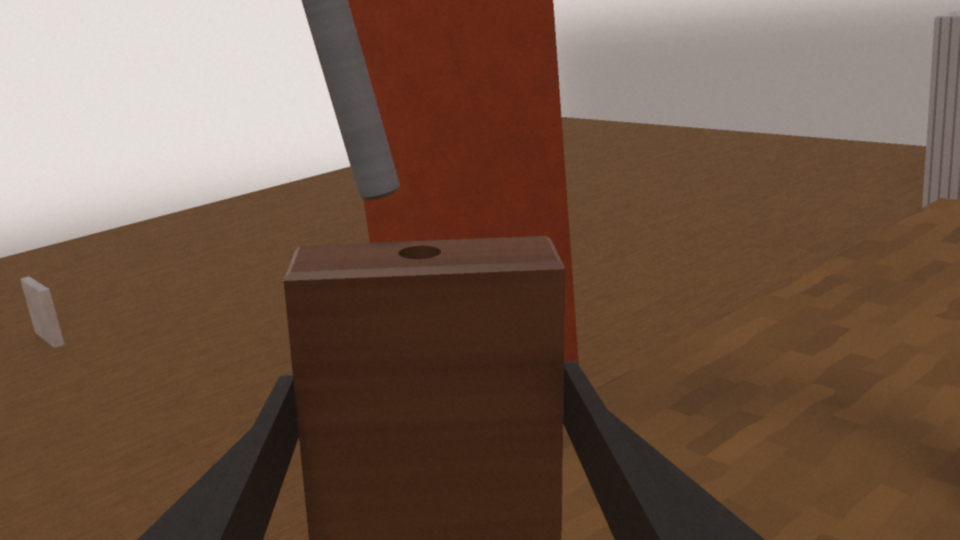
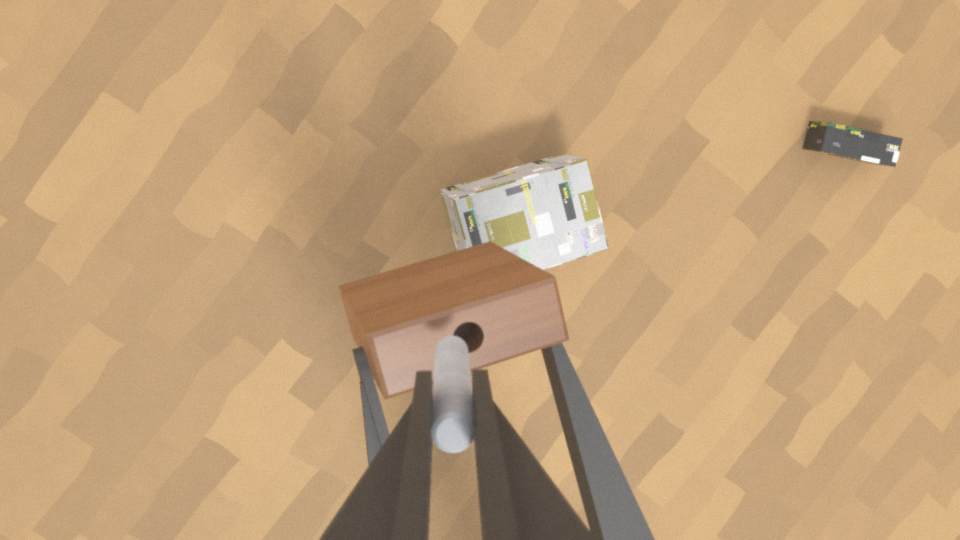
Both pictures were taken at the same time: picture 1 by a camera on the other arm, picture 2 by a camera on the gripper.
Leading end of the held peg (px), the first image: [380, 195]
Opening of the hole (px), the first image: [419, 252]
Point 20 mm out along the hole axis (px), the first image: [414, 129]
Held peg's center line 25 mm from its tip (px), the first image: [335, 38]
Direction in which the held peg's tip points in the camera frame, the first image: [0.24, 0.93, 0.29]
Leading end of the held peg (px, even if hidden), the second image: [451, 350]
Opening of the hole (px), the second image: [468, 337]
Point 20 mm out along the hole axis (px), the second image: [494, 363]
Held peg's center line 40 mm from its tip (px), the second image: [452, 418]
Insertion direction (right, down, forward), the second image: [-0.26, -0.18, 0.95]
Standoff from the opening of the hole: 0.9 cm
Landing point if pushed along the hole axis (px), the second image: [441, 338]
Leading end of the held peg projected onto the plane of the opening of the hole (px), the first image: [384, 250]

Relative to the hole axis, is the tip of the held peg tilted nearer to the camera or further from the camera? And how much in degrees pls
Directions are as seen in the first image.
Nearer, 4°

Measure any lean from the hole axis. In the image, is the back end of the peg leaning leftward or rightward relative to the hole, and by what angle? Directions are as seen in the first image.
Leftward, 13°

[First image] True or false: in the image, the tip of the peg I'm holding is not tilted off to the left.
True

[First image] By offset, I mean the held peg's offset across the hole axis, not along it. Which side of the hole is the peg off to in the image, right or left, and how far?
Left, 6 mm

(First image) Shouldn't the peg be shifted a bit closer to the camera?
Yes

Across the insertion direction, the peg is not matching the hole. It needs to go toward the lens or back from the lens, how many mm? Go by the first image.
Toward the lens, 2 mm.
